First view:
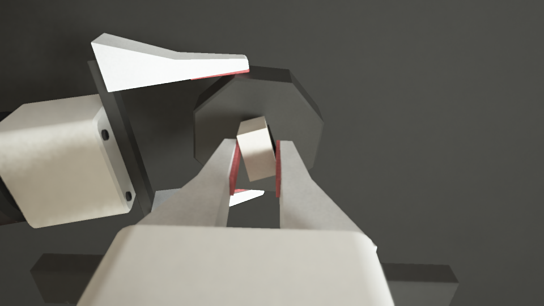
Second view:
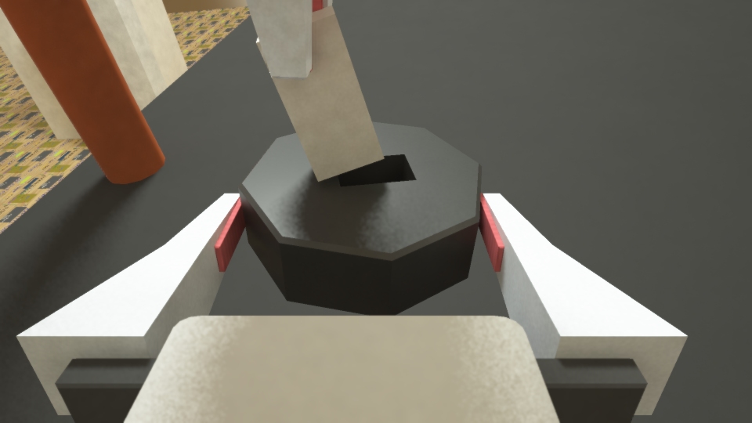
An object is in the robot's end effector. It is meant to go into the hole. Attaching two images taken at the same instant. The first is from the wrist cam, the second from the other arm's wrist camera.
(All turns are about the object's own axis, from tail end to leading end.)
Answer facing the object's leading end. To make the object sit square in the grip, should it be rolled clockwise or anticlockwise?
anticlockwise
